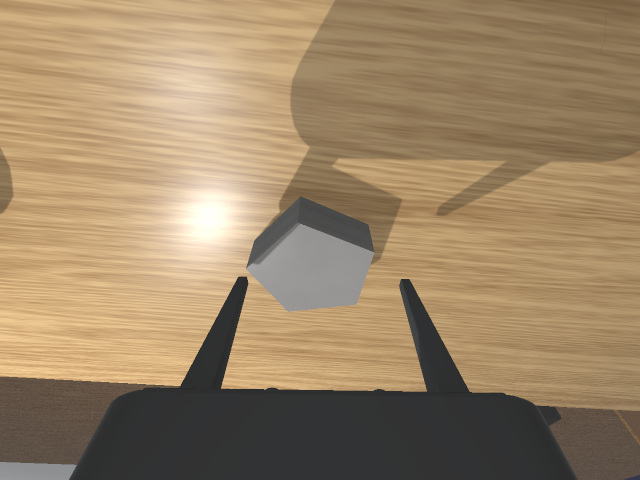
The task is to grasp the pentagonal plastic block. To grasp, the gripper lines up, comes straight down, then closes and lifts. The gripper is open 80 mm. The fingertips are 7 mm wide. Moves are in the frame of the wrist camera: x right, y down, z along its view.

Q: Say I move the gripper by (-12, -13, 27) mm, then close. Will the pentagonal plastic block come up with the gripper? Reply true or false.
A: true

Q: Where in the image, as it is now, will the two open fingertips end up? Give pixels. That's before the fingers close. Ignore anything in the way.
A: (239, 253) and (368, 255)

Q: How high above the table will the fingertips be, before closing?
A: 5 mm
